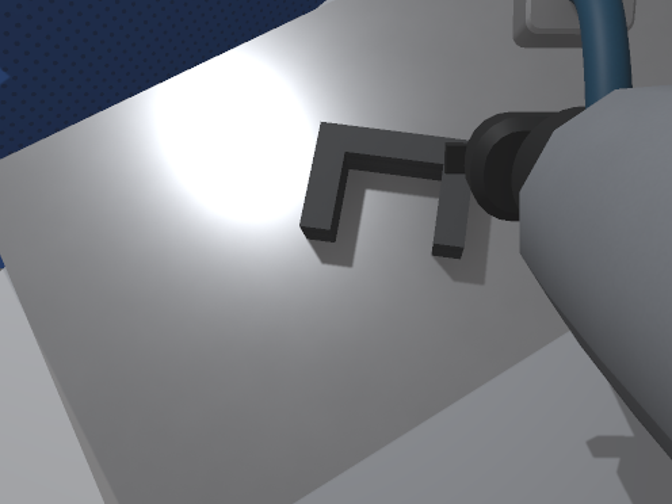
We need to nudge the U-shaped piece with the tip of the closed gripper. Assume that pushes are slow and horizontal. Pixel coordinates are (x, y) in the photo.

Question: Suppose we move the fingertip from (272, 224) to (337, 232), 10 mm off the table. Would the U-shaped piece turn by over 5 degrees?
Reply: Yes.
